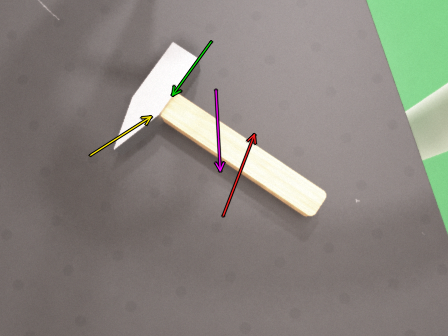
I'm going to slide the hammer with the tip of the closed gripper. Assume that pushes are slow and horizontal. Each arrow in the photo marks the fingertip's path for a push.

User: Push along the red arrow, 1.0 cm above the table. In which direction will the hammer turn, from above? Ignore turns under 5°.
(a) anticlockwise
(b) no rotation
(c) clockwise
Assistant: a
